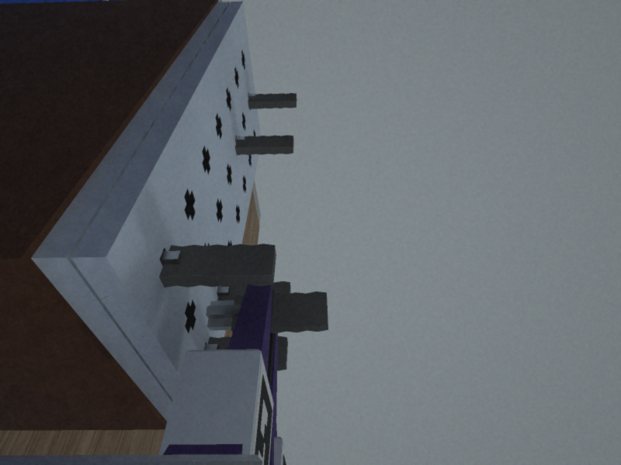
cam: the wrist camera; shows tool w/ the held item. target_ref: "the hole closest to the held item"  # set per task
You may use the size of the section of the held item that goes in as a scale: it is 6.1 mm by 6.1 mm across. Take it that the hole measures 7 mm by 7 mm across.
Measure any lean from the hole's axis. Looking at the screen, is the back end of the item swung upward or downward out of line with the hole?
upward
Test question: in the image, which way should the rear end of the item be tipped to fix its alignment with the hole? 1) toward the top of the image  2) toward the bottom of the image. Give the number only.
2
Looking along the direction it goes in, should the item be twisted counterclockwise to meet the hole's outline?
No.
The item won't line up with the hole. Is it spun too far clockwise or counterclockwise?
It's spun 12° too far counterclockwise.
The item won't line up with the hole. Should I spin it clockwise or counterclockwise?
Spin it 12° clockwise.
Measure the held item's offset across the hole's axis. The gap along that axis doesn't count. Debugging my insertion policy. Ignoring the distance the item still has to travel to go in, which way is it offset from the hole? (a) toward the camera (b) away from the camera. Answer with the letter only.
a
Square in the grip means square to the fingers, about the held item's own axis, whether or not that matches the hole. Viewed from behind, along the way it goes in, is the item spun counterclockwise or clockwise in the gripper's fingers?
counterclockwise
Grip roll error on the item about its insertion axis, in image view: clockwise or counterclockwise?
counterclockwise
